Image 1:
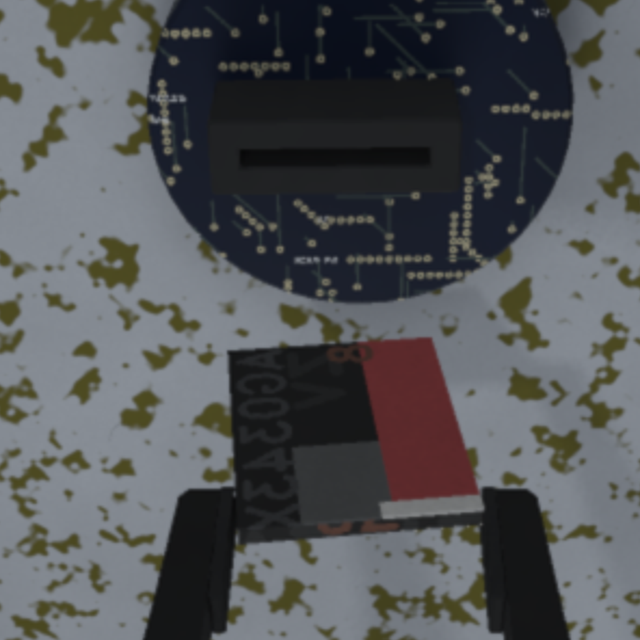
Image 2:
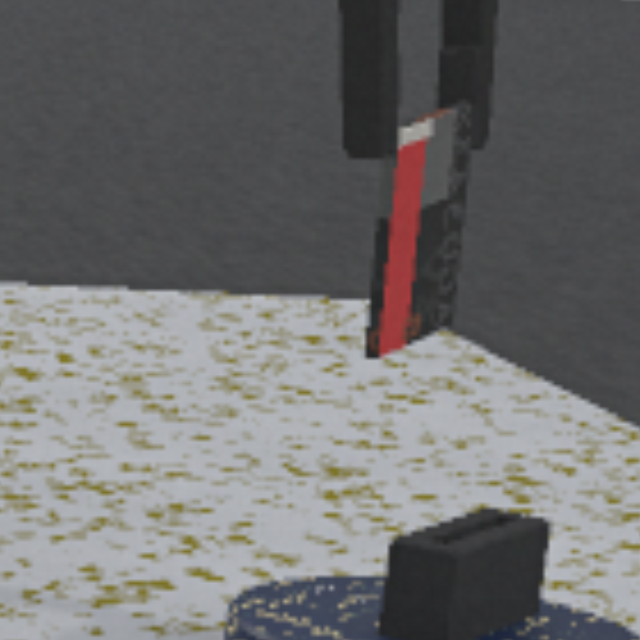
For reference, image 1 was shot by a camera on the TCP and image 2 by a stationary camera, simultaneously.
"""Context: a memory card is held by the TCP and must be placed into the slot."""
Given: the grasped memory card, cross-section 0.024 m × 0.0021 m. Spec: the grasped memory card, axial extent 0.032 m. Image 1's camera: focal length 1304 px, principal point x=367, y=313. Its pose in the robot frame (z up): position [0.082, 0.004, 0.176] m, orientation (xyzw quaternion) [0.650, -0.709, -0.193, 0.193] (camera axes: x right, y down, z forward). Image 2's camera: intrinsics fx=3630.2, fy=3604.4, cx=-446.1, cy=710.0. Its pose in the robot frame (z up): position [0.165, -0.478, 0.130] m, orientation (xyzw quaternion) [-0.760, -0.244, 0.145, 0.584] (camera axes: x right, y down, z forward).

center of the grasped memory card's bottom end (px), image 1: x=330, y=350
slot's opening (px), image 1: x=335, y=158
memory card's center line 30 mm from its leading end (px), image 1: x=359, y=514
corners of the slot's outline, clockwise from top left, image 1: x=239, y=150, x=430, y=147, x=430, y=165, x=240, y=168
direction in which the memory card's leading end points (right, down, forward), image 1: [-0.12, -0.51, 0.85]
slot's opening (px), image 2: x=472, y=529
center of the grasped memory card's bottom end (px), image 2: x=409, y=341
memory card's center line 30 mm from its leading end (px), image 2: x=430, y=130
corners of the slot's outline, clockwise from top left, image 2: x=427, y=539, x=499, y=515, x=516, y=518, x=444, y=543
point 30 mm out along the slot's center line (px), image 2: x=502, y=317
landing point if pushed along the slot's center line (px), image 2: x=386, y=510
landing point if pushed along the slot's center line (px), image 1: x=330, y=249

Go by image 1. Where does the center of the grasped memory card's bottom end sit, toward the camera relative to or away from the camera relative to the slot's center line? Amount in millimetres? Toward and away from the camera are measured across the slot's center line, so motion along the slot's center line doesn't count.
away, 13 mm

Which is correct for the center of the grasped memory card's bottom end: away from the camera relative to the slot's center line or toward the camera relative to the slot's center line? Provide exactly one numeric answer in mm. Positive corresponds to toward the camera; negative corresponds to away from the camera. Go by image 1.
-13

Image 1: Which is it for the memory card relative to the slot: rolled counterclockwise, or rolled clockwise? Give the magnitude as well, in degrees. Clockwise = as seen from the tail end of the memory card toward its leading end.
0 degrees

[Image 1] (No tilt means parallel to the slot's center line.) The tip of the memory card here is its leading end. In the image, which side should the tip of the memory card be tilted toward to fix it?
Right

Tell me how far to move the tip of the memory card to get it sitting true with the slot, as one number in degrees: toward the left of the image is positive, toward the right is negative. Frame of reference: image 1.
-6°

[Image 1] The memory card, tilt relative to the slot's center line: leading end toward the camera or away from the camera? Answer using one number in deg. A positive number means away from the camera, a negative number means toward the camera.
1

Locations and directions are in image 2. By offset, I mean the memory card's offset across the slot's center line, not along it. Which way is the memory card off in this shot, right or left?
It's off to the left.

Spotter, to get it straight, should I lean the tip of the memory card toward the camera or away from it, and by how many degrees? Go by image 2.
Toward the camera, 5°

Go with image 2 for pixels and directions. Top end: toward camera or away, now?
toward
